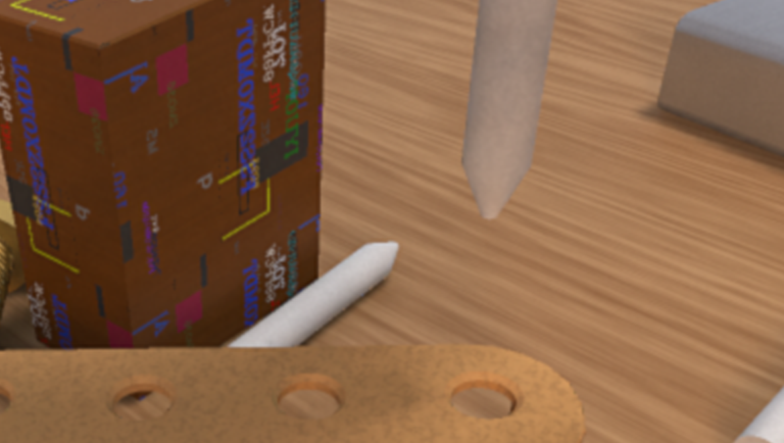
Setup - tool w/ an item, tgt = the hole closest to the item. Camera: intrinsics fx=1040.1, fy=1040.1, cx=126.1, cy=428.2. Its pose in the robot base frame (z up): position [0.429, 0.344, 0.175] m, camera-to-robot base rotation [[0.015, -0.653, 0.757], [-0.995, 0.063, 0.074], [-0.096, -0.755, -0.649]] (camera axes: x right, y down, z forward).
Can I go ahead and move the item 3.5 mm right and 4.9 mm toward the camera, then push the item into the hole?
Yes. It's already straight, so go ahead.

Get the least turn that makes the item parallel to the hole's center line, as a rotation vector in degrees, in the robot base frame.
[1, 1, 0]

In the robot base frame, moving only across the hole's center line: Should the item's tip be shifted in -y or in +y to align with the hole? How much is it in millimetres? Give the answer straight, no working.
1.8 mm -y

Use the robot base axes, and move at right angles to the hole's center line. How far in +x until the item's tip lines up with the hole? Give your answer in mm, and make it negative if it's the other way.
-5.7

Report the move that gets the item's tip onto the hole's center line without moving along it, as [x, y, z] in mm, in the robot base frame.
[-5.7, -1.8, 0.0]
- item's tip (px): [489, 214]
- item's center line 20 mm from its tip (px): [505, 90]
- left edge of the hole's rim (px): [451, 390]
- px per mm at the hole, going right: 6.2
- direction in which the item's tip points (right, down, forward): [0.11, 0.75, 0.66]
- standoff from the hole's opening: 31.4 mm
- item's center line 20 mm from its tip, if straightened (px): [507, 90]
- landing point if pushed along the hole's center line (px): [465, 374]
